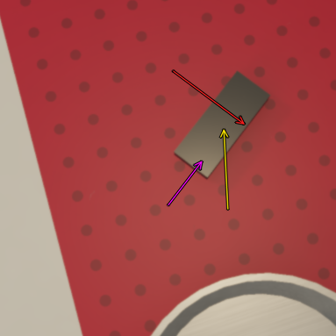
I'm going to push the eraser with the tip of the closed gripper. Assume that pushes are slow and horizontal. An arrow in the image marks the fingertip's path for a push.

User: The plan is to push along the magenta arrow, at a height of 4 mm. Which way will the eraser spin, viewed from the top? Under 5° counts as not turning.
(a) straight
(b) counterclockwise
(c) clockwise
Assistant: a
